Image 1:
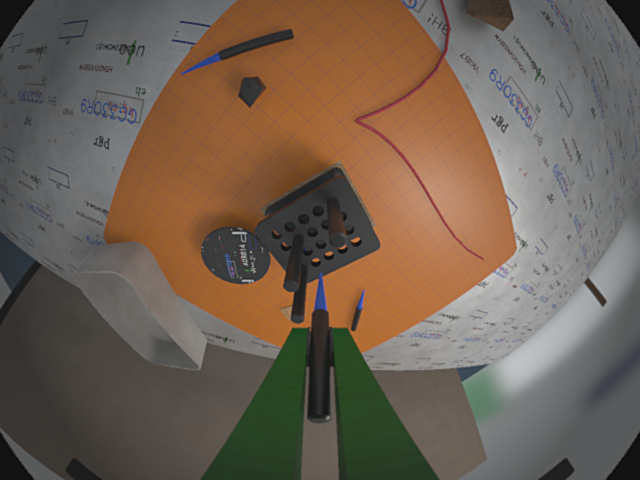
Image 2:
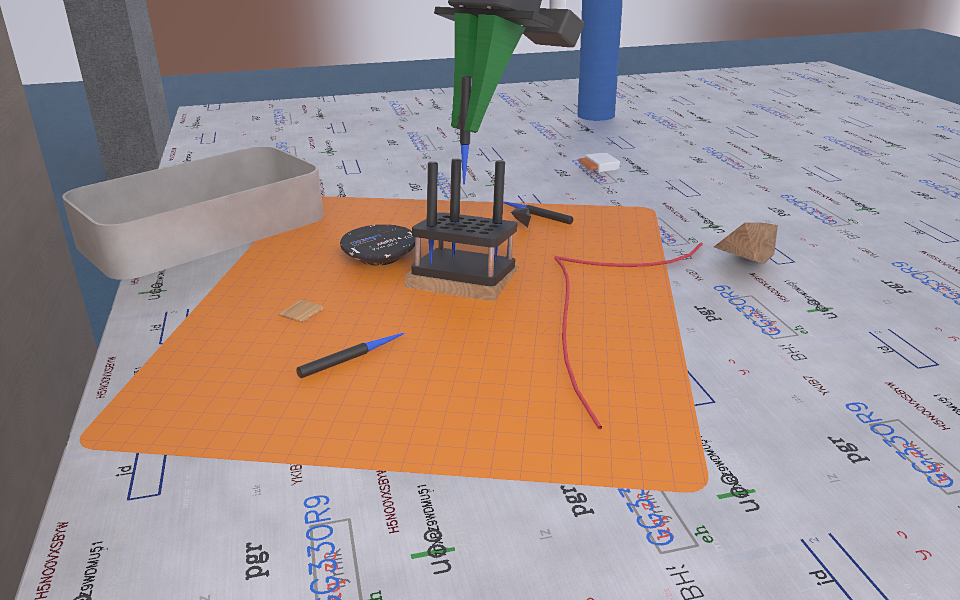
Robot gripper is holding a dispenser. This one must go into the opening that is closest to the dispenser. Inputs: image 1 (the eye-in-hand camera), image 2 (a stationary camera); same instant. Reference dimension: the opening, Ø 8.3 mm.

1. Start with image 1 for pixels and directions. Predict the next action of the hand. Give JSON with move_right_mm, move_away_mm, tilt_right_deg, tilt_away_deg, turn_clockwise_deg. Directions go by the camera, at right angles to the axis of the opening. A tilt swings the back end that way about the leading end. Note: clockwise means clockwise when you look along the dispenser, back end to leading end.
{"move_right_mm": 0.0, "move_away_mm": 0.1, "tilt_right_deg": 0, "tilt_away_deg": 0, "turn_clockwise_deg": 0}
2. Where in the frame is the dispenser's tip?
(320,273)
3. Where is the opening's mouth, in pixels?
(320,244)
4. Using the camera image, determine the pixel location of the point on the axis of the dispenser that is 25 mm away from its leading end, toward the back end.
(320,301)
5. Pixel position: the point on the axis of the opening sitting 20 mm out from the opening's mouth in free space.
(320,259)
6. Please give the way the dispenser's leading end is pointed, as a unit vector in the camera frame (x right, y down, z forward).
[0.01, -0.48, 0.88]
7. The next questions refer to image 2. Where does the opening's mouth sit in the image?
(462,226)
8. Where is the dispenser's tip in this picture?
(463,184)
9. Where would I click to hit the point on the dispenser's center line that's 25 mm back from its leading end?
(464,154)
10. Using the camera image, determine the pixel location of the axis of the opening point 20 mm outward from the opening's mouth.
(463,203)
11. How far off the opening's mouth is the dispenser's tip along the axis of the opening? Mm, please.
36.2 mm
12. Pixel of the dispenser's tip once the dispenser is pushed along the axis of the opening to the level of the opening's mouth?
(462,226)
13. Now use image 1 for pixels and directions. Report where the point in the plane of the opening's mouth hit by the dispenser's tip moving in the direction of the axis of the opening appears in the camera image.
(320,244)
